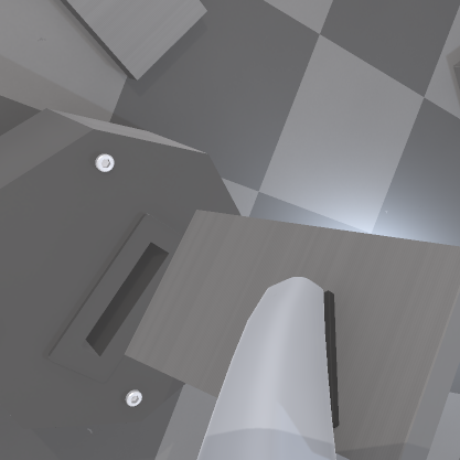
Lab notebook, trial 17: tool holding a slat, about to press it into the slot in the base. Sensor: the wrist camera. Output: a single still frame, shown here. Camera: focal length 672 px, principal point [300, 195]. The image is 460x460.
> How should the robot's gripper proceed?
Swing the slat's tail end 9 degrees left and 8 degrees toward the bottom of the picture, pivoting on its leading end. Shift the slat 4 mm right and 18 mm toward the bottom of the picture. Then slide it straight in.
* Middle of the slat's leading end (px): [172, 285]
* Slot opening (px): [125, 299]
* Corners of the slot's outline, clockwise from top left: [150, 241], [169, 253], [100, 357], [79, 347]
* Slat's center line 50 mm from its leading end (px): [389, 348]
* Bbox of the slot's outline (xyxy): [79, 241, 169, 357]
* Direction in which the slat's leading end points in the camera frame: [-0.69, -0.07, 0.72]
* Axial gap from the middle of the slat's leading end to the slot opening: 38 mm
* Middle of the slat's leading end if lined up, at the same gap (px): [198, 366]
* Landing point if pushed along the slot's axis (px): [100, 230]
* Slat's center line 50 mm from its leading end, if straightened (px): [345, 419]
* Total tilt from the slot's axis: 12 degrees
